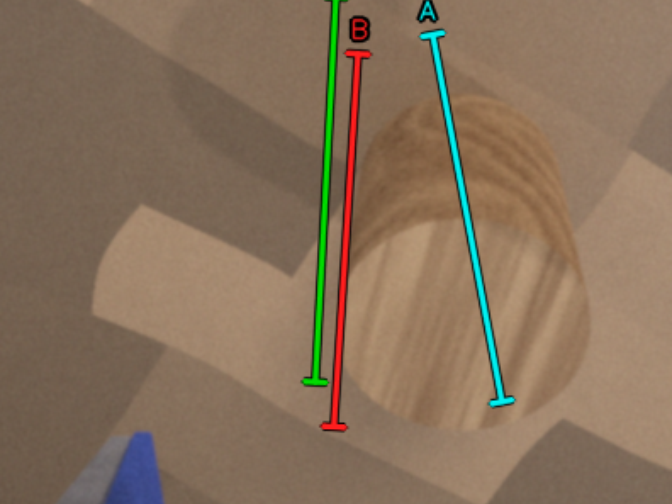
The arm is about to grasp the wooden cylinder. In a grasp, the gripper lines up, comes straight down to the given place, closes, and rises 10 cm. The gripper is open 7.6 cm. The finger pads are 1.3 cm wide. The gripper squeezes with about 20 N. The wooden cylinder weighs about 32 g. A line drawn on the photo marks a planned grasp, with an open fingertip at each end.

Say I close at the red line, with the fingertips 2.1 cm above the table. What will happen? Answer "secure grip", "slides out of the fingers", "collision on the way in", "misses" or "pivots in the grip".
slides out of the fingers
